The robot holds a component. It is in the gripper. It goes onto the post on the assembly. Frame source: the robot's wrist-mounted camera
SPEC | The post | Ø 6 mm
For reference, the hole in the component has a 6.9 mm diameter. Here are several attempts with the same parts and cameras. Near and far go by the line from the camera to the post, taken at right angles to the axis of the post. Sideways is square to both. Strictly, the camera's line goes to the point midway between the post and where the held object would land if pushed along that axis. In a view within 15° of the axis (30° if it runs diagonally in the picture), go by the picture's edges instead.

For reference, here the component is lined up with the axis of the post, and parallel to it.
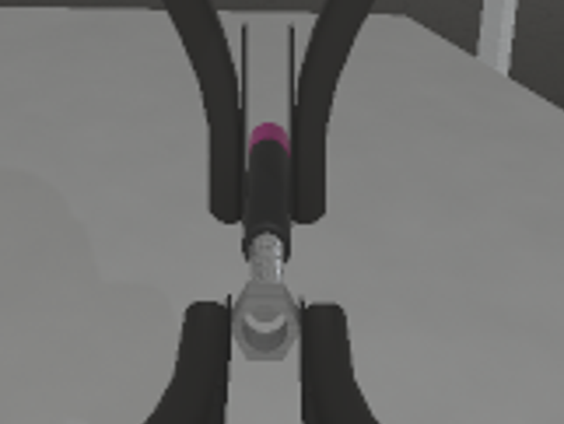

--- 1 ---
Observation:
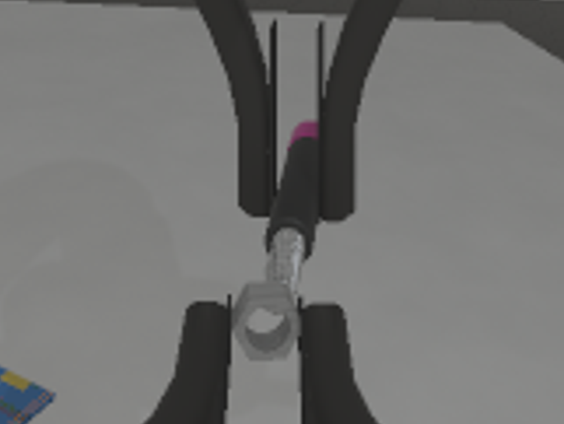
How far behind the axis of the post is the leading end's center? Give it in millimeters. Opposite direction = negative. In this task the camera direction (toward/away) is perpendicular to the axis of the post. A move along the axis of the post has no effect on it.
1
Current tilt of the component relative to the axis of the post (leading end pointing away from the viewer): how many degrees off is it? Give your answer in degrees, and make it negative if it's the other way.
3
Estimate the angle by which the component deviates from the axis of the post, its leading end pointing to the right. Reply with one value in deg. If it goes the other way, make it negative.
-15
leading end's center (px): (263, 310)

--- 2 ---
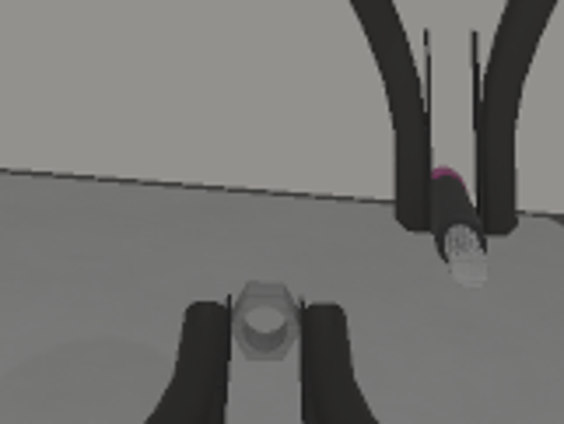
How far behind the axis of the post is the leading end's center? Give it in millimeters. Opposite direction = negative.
11
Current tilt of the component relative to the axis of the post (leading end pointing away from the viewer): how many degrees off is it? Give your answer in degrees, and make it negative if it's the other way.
-12
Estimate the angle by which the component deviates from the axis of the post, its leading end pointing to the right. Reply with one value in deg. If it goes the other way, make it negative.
-8
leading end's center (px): (265, 310)

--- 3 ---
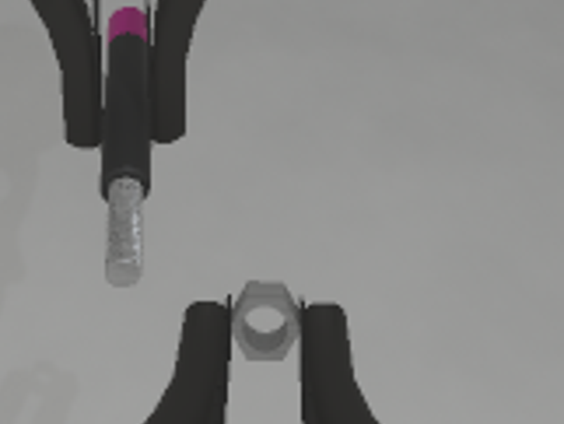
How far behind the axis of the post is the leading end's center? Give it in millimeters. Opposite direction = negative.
6
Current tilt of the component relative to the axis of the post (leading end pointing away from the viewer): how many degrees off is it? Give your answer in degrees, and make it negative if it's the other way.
20
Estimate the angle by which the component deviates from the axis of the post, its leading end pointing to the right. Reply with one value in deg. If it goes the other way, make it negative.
7
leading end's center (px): (265, 310)

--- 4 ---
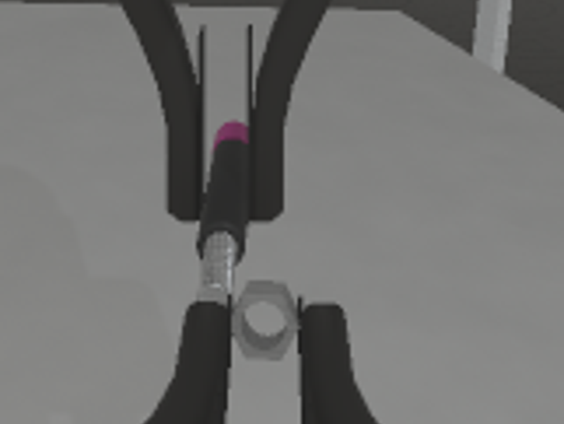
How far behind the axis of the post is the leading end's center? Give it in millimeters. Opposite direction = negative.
-1
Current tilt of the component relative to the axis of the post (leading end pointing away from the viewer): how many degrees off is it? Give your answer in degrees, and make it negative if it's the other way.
8
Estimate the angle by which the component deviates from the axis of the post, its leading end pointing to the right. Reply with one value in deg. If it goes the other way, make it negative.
6
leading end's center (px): (266, 312)

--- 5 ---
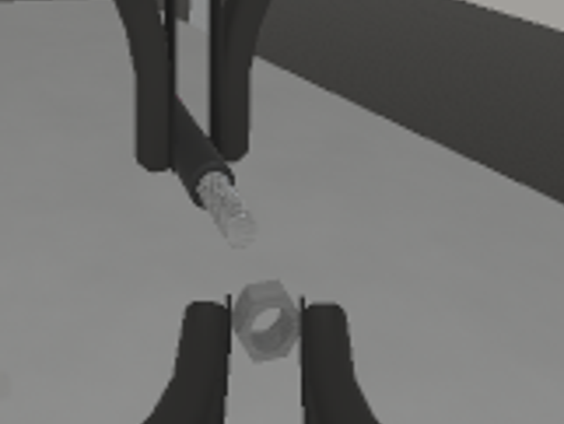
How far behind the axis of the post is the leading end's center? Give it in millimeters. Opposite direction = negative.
7
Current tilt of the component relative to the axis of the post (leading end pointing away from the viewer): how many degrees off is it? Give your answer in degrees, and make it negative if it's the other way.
-3
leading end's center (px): (260, 310)

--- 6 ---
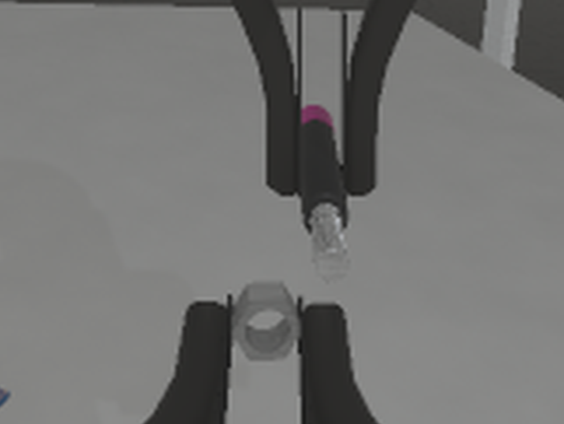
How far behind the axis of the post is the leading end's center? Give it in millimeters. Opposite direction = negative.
-1
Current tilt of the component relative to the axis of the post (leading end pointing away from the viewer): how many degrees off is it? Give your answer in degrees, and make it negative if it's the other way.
-7
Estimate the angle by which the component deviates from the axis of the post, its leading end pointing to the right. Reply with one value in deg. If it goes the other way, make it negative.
-6
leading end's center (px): (264, 309)
